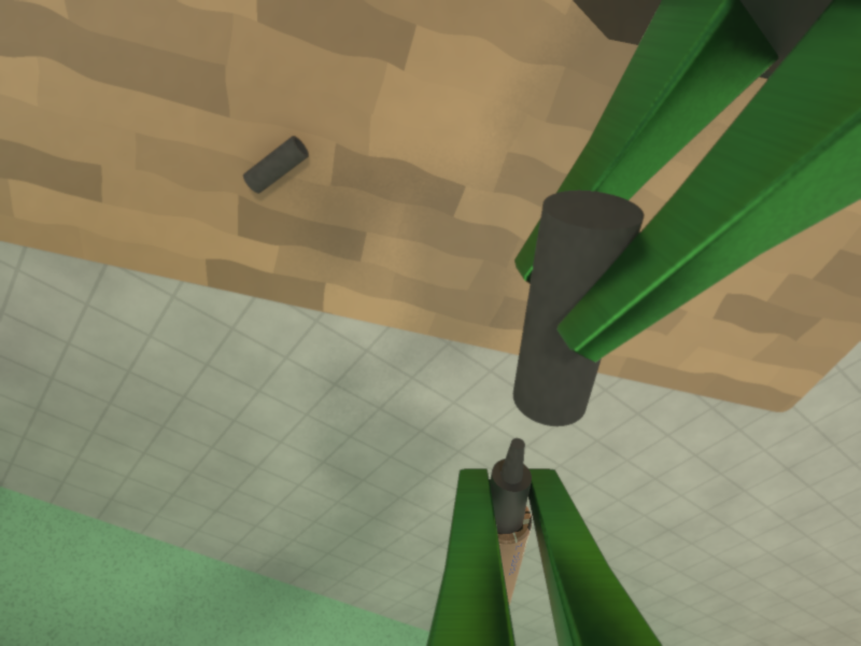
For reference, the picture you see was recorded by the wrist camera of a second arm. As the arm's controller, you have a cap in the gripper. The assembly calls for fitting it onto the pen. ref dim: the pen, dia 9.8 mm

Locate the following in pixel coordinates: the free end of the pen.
[518, 443]

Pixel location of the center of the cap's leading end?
[548, 399]

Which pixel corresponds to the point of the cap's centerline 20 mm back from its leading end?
[567, 319]

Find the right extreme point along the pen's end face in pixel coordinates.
[525, 445]

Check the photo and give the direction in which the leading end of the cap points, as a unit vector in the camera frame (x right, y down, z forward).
[-0.01, 0.80, 0.60]

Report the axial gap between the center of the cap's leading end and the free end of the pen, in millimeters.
10.1

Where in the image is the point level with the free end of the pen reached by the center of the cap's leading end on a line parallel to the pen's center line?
[540, 433]

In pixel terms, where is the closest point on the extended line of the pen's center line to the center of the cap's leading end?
[525, 409]

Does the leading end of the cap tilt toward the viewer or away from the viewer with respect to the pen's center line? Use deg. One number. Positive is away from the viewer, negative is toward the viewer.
+1

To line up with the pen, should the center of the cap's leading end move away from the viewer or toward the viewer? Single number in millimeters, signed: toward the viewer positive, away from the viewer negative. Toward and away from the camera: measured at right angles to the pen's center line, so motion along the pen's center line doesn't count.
+4.4

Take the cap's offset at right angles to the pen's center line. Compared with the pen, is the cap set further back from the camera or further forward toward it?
Further back
